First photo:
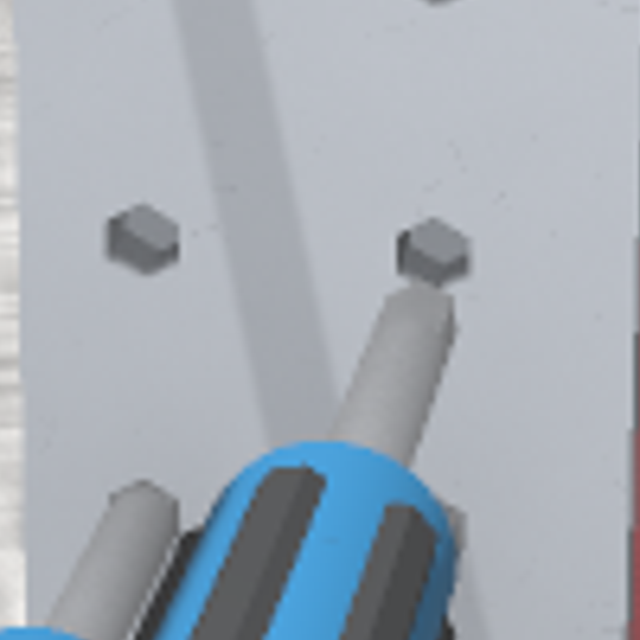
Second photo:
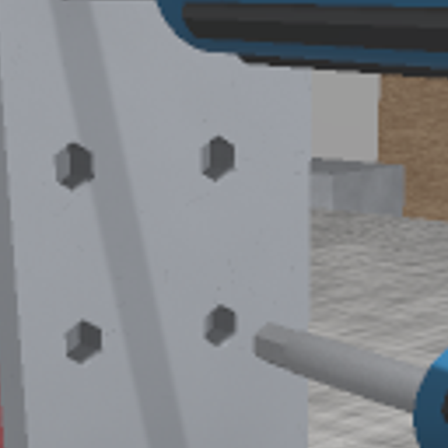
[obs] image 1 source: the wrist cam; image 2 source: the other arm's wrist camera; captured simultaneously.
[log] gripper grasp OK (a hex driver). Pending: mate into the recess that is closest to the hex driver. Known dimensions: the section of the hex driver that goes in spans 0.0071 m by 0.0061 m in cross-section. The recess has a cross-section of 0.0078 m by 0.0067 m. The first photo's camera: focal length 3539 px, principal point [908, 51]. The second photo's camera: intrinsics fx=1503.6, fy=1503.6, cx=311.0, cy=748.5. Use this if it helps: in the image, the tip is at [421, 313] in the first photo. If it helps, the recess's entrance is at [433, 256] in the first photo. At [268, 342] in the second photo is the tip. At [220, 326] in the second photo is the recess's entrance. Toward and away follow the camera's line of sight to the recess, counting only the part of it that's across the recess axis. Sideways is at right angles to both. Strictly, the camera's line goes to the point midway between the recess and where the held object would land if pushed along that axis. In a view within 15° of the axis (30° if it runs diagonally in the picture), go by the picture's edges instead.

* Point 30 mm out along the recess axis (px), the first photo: [387, 375]
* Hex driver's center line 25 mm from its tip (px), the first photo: [381, 421]
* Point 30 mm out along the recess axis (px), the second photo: [317, 357]
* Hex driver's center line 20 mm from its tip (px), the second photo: [336, 364]
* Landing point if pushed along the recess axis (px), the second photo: [224, 328]
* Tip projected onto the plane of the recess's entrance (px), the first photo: [441, 260]
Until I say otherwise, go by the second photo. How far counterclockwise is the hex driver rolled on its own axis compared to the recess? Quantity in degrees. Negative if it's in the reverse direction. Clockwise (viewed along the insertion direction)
+3
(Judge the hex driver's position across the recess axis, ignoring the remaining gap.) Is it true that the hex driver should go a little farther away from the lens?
No
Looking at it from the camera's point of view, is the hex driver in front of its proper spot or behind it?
behind
